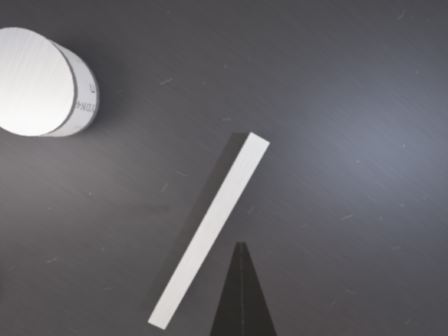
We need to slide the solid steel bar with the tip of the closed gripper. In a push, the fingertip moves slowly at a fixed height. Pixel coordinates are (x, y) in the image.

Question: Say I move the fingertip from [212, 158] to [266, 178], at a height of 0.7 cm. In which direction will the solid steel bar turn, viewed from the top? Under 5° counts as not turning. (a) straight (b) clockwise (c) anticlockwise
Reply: b

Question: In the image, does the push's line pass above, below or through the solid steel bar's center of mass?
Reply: Above it

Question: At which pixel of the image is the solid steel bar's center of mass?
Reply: [205, 234]

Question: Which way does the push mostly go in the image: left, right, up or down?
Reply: right
